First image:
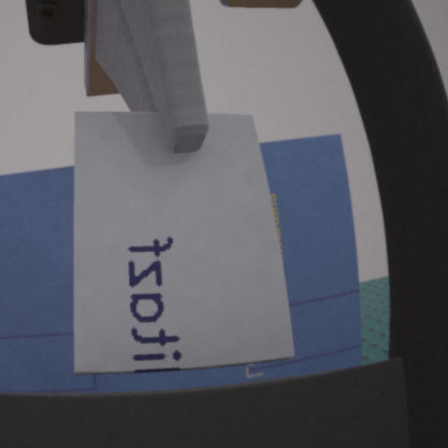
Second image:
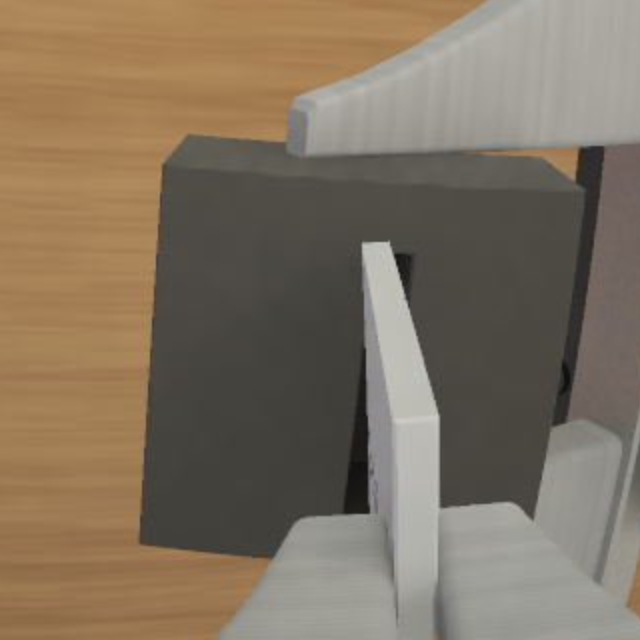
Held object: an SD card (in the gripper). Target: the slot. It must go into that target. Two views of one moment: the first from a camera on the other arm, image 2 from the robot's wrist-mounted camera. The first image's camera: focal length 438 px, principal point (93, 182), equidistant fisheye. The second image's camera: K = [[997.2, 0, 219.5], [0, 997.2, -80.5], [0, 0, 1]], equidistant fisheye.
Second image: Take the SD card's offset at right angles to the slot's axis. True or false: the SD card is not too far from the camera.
True

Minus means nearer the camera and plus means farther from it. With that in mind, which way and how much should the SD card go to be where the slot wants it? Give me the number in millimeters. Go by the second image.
+2 mm

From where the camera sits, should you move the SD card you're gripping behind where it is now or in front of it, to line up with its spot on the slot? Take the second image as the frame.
Behind

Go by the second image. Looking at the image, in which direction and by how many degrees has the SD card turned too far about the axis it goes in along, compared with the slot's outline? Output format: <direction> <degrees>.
counterclockwise 8

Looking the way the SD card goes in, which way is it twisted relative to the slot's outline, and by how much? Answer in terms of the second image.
Counterclockwise, 8°
